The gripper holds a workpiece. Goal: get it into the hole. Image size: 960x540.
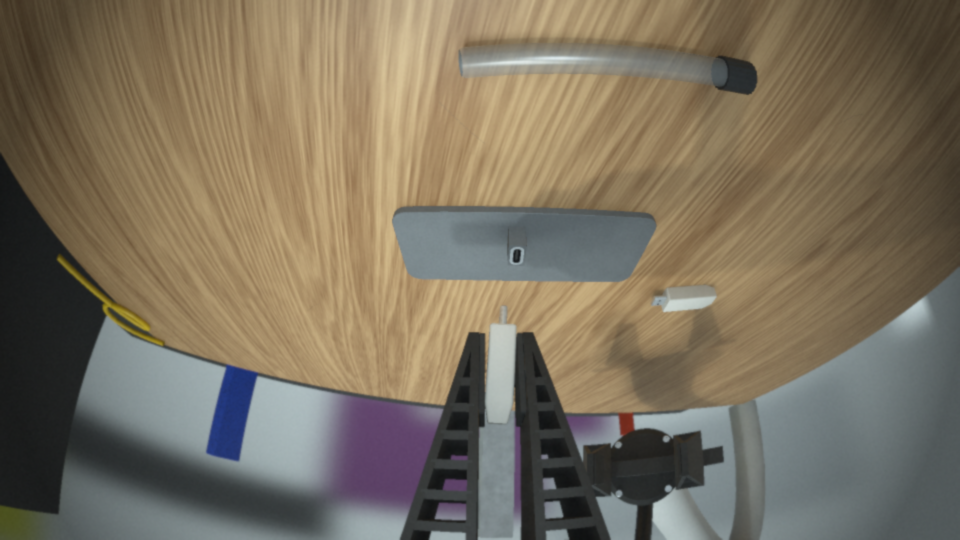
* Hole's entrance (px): (516, 256)
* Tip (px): (503, 309)
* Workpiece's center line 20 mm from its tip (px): (500, 368)
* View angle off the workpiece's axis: 69.1°
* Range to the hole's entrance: 13.1 cm
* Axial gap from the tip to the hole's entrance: 22.4 mm
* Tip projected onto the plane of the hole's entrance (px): (503, 256)
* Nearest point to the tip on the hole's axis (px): (518, 309)
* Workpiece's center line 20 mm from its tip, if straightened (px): (503, 366)
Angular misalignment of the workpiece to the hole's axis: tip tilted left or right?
Right
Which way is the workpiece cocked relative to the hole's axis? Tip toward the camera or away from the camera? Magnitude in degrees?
7.6° toward
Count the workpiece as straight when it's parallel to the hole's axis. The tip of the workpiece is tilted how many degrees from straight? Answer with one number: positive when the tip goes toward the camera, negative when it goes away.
+7.6°
